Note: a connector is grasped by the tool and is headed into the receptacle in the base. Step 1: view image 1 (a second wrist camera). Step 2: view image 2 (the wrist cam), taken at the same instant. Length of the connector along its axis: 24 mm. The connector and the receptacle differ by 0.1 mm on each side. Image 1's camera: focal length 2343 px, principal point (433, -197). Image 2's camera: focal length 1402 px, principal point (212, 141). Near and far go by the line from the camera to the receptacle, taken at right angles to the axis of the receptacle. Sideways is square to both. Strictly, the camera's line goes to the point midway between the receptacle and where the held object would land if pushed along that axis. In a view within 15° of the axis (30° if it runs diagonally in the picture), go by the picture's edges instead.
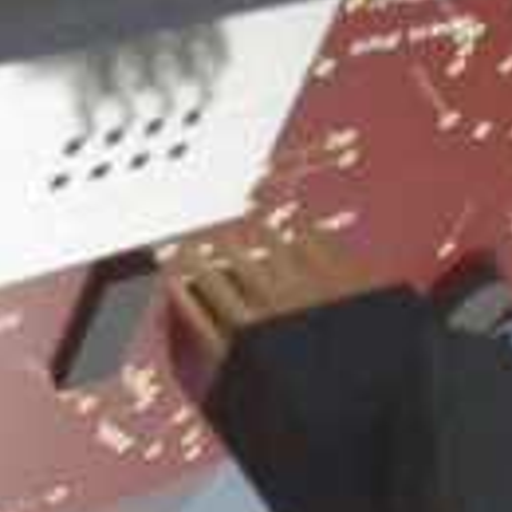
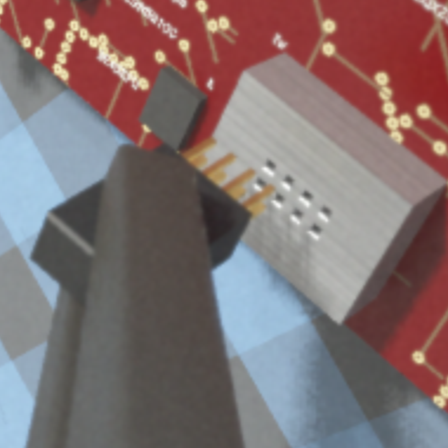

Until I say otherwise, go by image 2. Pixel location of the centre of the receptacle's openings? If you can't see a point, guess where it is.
(292, 198)
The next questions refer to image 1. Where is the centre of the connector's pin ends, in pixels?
(236, 252)
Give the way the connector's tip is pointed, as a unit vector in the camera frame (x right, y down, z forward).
[-0.57, -0.58, 0.58]
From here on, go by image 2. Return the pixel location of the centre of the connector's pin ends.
(237, 173)
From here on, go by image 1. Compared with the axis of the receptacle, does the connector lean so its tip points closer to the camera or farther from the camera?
Farther
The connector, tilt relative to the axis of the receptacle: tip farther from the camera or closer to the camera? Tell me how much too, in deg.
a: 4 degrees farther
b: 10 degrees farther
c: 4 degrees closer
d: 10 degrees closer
a
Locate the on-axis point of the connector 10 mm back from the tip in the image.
(340, 391)
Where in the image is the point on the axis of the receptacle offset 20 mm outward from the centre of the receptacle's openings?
(345, 439)
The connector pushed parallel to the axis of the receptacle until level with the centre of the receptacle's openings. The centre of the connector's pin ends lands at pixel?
(172, 169)
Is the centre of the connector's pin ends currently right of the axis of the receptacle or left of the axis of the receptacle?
Right
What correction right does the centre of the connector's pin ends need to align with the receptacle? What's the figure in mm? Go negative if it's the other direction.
-1
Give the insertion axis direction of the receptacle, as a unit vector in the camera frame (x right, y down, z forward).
[-0.59, -0.61, 0.53]
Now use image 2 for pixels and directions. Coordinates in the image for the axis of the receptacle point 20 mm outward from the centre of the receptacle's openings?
(172, 268)
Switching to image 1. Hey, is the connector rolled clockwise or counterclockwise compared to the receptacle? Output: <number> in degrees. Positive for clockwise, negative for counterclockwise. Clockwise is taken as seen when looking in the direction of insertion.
1
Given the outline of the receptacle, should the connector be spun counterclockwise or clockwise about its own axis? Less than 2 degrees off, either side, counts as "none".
none
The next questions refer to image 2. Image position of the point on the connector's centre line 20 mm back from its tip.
(110, 257)
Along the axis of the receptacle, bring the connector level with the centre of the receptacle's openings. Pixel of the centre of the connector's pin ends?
(273, 155)
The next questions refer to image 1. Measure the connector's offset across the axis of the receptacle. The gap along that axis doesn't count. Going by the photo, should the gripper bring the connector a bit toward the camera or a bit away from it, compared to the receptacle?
A bit toward the camera, 5 mm.
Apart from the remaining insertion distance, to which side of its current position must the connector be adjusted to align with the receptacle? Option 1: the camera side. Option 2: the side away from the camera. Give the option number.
1
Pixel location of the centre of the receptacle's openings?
(127, 149)
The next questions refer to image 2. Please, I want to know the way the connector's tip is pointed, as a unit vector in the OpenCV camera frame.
[0.57, -0.35, 0.74]
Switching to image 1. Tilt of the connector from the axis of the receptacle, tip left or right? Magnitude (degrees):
0 degrees
